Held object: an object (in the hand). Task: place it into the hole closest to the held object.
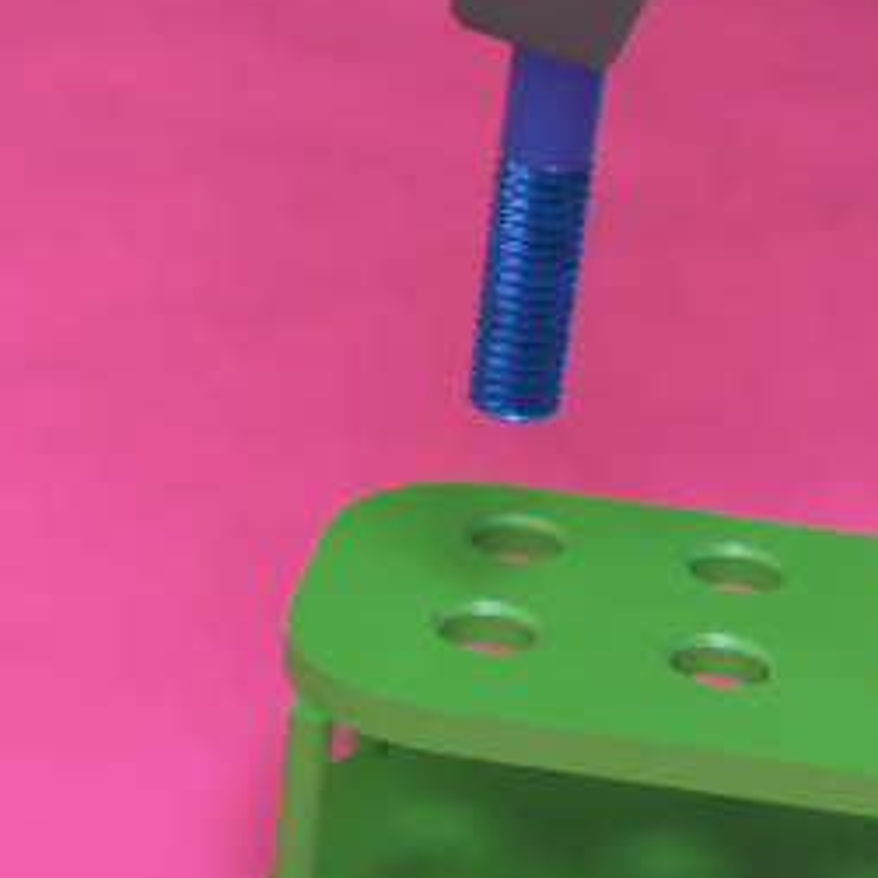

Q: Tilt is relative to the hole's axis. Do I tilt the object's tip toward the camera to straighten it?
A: Yes.
